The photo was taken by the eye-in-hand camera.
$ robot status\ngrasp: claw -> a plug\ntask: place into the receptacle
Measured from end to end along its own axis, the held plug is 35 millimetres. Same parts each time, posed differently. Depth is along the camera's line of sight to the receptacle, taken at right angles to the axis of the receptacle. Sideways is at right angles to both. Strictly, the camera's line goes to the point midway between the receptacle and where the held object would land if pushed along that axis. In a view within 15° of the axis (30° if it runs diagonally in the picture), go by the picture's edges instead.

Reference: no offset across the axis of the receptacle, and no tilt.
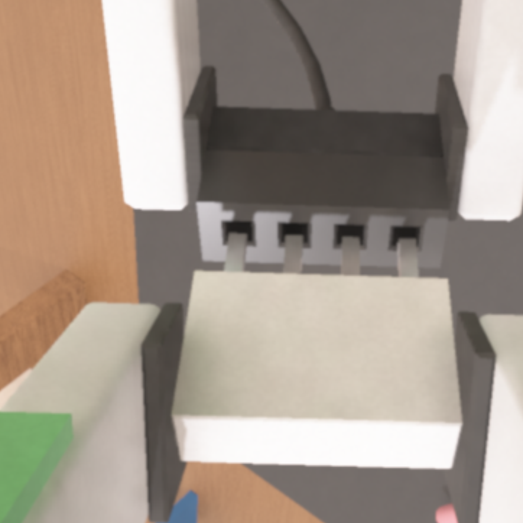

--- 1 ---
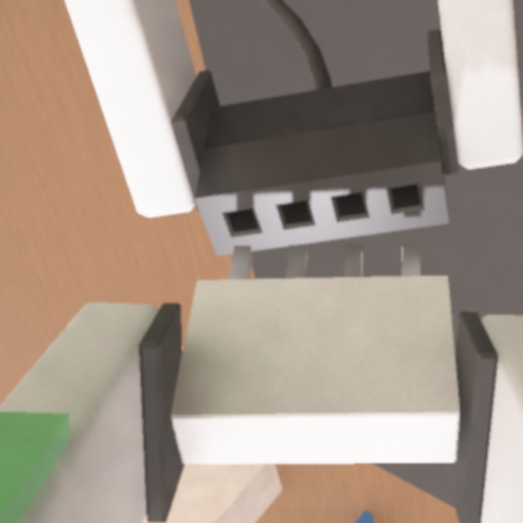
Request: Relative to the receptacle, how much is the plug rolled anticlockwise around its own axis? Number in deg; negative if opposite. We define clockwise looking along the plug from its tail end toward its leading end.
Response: -8.3

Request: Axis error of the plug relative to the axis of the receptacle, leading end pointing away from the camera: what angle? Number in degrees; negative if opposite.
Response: 2.6

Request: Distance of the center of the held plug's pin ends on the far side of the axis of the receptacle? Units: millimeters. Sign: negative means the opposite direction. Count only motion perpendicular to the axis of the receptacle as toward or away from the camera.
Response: 3.5

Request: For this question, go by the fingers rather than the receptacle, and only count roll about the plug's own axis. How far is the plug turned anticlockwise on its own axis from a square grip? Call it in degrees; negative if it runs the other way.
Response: 4.8

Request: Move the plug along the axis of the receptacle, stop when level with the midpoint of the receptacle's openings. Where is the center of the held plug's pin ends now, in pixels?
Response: (327, 230)

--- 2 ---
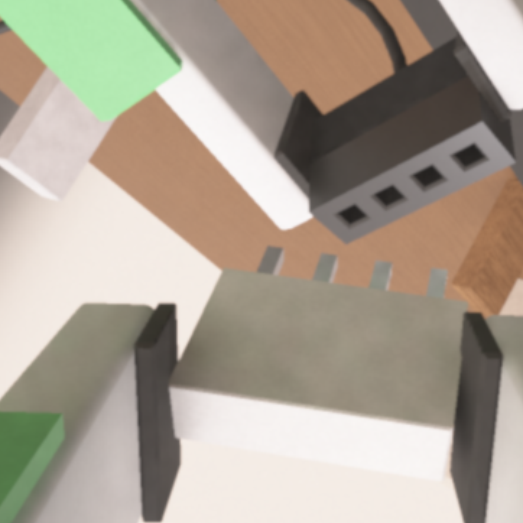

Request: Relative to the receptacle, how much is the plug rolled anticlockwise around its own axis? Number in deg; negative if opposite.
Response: -37.9

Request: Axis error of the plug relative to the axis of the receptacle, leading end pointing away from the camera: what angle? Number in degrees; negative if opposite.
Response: 16.9

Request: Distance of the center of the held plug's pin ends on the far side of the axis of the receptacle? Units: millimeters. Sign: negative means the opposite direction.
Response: -12.0

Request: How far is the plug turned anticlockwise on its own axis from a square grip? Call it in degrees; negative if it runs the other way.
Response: 0.0

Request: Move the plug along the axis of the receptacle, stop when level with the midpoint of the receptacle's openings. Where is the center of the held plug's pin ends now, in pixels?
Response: (355, 138)

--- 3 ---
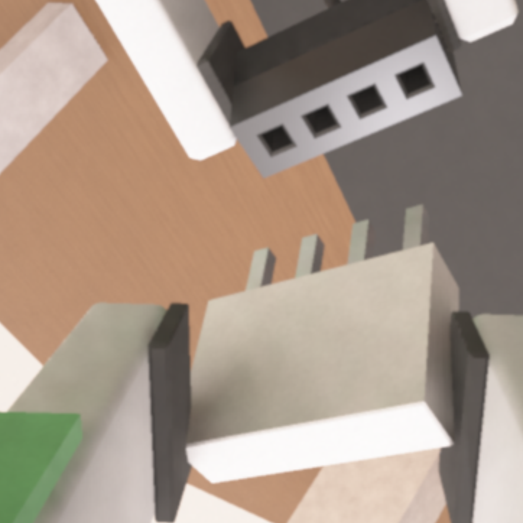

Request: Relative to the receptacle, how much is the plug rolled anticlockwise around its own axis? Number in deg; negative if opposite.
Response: 0.3

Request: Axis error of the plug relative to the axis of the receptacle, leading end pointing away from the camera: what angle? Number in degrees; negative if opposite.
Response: -4.7

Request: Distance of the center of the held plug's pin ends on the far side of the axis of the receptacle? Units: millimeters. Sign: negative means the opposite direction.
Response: 3.1

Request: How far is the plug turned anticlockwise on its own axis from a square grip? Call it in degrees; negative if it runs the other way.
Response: 28.4

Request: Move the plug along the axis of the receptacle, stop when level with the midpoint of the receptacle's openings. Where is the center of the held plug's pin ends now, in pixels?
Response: (335, 128)

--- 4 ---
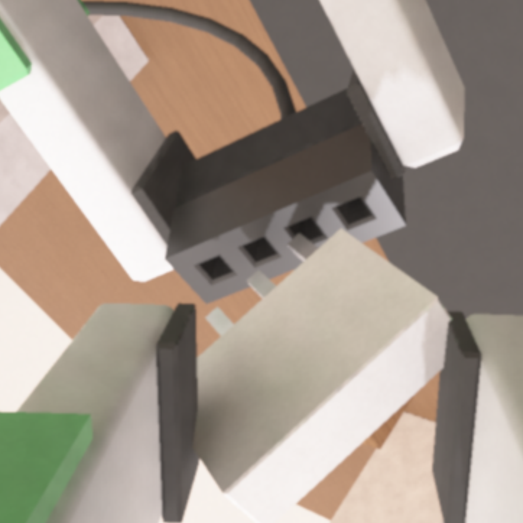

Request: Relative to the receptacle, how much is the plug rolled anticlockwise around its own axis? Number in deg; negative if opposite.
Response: 0.2

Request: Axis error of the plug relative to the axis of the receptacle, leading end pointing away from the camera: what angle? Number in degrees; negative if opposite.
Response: 22.9

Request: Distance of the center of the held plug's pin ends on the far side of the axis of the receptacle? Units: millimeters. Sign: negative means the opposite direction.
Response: 4.7

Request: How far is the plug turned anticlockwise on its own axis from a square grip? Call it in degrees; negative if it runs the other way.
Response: 35.7

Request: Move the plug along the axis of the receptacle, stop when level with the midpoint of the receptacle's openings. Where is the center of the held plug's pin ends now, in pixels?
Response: (240, 261)

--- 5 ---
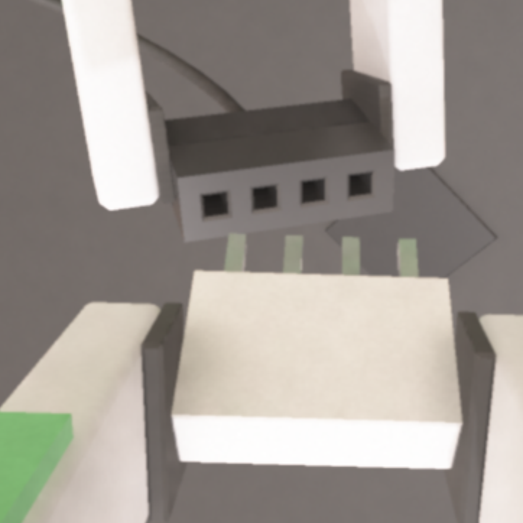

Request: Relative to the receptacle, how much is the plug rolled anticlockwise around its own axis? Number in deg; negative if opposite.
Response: 0.0

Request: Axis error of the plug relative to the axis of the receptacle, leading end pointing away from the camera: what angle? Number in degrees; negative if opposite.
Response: -3.9

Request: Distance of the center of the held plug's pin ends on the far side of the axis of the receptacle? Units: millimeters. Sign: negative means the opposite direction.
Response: -1.9

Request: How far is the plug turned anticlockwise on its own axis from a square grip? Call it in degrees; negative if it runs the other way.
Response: 0.0

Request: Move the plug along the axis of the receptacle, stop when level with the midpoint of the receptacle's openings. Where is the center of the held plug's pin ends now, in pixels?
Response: (288, 184)

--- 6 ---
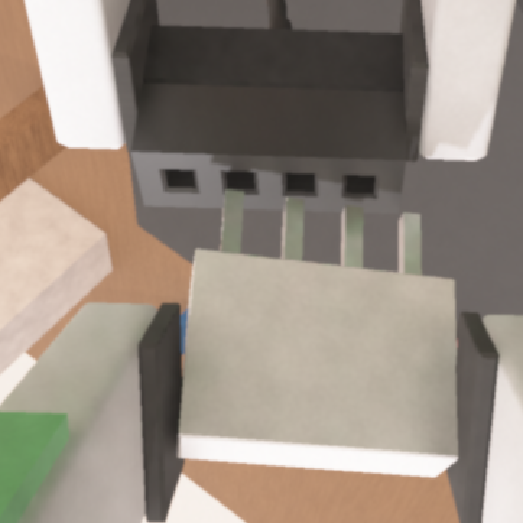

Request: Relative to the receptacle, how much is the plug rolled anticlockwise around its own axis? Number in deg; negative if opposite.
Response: -10.3

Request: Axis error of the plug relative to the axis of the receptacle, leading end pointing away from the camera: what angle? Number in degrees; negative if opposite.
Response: -6.1

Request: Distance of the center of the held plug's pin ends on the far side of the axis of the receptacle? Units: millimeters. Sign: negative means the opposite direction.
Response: 1.9

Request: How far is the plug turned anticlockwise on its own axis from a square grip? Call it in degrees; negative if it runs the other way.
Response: -10.3

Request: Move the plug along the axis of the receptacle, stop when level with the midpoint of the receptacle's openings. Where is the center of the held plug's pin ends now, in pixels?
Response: (323, 196)

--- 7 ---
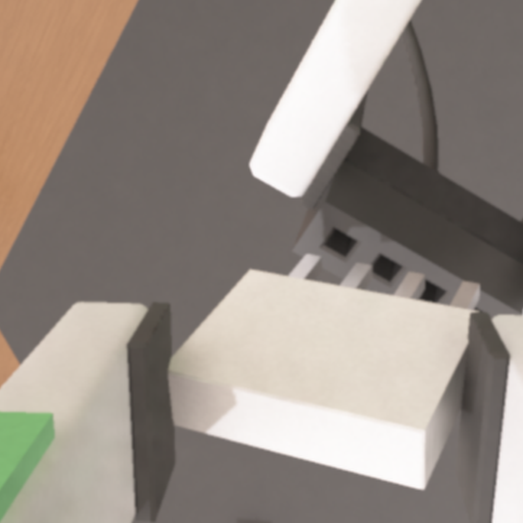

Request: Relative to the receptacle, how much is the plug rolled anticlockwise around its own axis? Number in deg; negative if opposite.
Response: 33.3

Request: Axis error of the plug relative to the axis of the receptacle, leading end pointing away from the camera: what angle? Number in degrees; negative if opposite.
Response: 3.9

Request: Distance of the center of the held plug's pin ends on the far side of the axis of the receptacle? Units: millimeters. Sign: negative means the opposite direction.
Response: -5.8

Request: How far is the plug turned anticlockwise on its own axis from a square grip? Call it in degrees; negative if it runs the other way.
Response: 5.4

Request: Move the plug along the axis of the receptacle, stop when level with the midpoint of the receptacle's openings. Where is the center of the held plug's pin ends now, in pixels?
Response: (396, 249)
